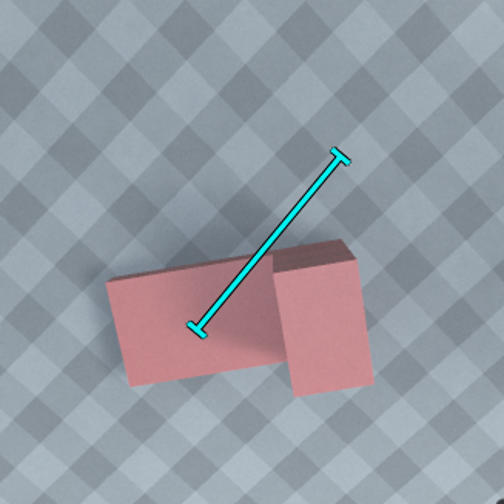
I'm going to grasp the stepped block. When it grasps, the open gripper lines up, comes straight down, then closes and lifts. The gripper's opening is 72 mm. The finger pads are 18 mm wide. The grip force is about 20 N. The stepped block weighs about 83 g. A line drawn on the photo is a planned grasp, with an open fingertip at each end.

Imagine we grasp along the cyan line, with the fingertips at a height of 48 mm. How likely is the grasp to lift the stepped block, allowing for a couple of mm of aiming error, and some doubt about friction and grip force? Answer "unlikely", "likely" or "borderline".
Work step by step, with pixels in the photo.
Open fingertips: (196, 329) and (340, 156)
Way in: clear.
The fingers overlap it by 7 mm from their tips.
They only catch its edge, so the first finger pushes it aside.
Answer: unlikely
